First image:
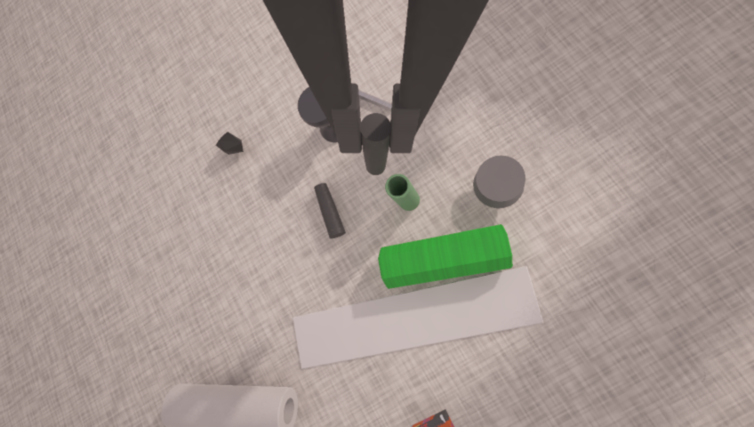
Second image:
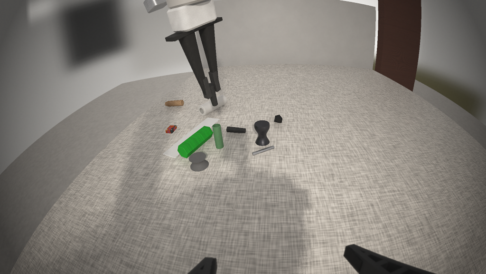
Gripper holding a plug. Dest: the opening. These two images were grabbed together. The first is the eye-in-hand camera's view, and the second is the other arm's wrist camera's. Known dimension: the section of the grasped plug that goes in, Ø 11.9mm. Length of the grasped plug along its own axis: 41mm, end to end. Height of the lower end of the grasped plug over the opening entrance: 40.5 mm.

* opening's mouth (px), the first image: (397, 186)
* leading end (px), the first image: (375, 166)
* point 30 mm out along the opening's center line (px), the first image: (387, 173)
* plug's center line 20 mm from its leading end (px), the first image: (375, 149)
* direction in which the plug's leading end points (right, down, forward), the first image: [0.00, 0.26, 0.96]
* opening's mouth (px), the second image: (216, 125)
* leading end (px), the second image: (215, 104)
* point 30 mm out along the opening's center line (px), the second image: (213, 110)
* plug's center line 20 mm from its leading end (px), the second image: (212, 95)
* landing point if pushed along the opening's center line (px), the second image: (218, 124)
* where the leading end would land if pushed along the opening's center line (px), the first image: (391, 184)
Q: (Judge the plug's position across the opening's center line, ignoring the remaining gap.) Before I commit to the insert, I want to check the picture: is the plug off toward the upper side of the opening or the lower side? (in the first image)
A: It's off toward the upper side in the picture.
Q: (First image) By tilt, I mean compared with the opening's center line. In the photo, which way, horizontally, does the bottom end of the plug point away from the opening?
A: Left
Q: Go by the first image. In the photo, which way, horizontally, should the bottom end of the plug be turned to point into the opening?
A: Right
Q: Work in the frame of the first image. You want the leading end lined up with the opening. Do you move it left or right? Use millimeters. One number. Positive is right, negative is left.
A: 3.8
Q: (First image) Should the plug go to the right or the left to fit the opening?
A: It should go to the right.
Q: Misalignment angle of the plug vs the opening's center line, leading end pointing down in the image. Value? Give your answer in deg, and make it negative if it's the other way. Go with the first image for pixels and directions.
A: 7
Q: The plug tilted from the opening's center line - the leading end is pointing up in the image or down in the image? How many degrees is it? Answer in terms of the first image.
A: 7° down
